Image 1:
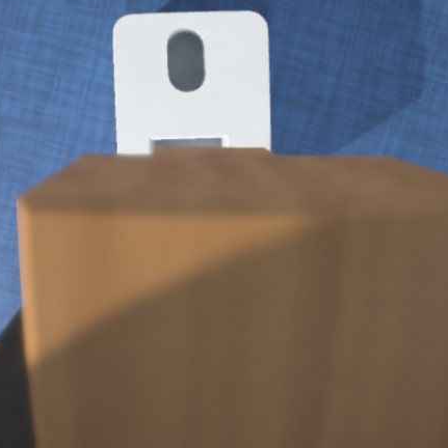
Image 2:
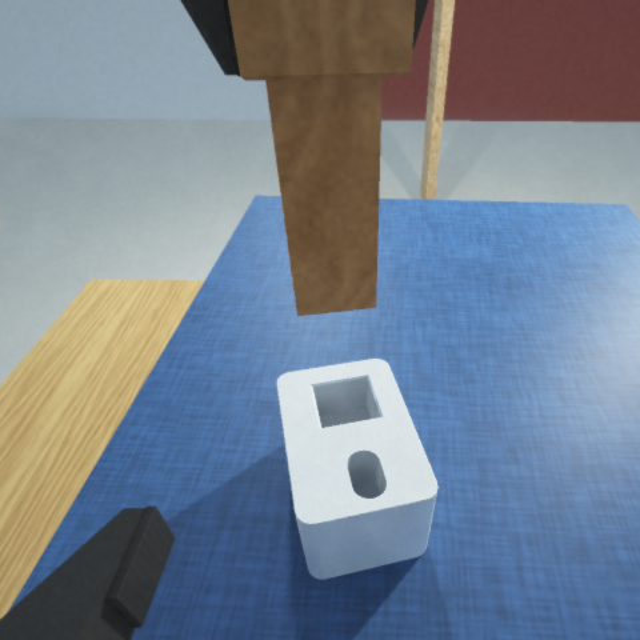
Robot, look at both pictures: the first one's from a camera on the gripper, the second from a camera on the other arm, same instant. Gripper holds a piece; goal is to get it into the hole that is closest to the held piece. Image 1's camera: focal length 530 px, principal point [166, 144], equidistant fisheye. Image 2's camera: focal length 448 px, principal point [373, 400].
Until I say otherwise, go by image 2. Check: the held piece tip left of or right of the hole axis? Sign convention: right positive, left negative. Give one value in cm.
-0.3

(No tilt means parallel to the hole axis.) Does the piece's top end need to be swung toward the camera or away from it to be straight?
The top end needs to be swung away from the camera.

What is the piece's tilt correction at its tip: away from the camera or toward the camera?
The tip needs 2° toward the camera.

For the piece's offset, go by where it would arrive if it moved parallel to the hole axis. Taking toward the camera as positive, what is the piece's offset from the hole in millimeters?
6 mm

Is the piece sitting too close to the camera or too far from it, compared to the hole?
Too close
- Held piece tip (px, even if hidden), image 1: [209, 199]
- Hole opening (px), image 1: [189, 175]
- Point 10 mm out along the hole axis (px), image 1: [190, 180]
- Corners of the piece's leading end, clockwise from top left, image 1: [160, 150], [258, 151], [255, 246], [160, 245]
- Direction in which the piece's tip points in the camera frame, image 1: [0.03, -0.09, 1.00]
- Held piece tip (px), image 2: [332, 291]
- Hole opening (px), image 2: [345, 400]
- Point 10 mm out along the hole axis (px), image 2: [344, 385]
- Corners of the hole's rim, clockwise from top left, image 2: [312, 385], [367, 376], [381, 416], [321, 426]
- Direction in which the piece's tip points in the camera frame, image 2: [-0.02, 0.68, 0.74]
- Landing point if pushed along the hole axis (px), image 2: [340, 409]
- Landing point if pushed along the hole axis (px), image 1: [198, 161]
